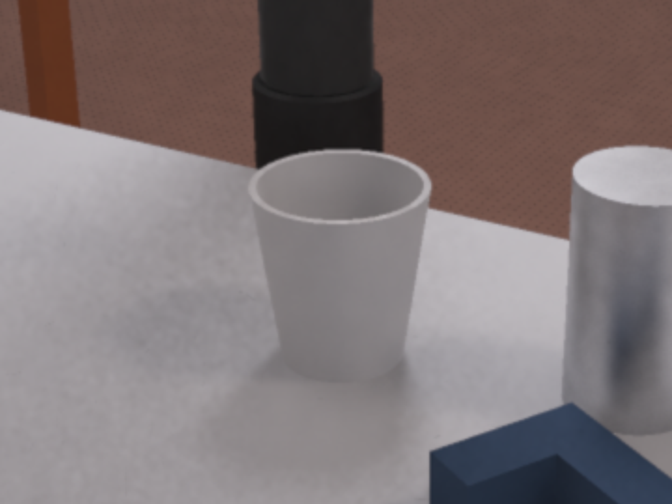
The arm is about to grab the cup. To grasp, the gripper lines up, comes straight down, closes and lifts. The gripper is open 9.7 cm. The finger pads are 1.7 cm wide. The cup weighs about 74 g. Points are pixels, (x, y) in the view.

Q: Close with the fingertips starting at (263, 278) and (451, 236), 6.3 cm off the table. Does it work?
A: Yes
